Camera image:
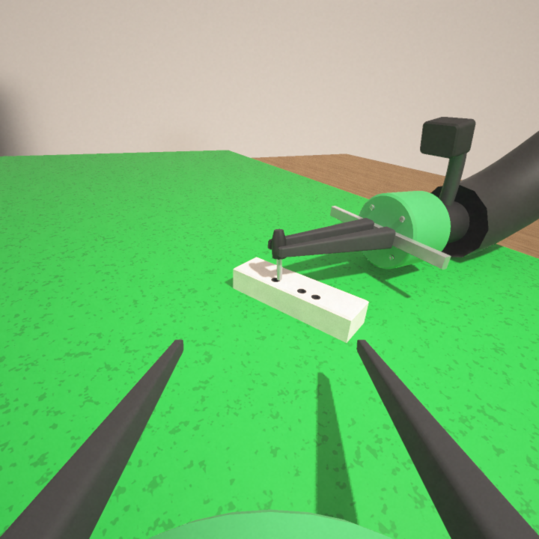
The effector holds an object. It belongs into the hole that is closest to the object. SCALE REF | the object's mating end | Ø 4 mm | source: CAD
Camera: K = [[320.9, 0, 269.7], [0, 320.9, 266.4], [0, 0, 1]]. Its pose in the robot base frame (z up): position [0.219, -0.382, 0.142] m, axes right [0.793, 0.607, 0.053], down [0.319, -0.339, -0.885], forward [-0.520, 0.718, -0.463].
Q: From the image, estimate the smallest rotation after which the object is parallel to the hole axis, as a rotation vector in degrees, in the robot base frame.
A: [3, 8, 0]
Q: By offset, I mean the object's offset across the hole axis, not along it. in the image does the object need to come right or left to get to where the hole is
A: left
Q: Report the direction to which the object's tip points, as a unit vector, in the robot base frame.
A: [0.14, -0.06, -0.99]
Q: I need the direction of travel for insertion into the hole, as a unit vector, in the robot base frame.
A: [0.00, 0.00, -1.00]
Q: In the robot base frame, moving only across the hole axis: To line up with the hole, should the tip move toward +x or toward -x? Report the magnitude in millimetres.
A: -x, 3.5 mm
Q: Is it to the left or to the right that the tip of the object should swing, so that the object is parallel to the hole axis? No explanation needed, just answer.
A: left
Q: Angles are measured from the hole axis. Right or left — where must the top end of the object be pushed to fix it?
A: It must be pushed to the right.
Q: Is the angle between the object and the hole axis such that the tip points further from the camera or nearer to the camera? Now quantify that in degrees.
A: nearer, 7 degrees
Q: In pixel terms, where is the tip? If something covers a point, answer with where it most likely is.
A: (279, 279)
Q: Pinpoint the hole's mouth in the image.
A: (275, 280)
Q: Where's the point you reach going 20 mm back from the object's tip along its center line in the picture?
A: (279, 254)
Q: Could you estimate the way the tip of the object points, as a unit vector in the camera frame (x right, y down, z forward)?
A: [0.03, 0.94, 0.34]
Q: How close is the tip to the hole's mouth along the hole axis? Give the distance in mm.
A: 1.4 mm
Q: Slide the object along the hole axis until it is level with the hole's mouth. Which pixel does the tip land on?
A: (279, 281)
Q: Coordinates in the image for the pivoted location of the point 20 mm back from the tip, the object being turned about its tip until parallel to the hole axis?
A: (281, 256)
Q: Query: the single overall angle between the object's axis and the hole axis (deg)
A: 9 degrees
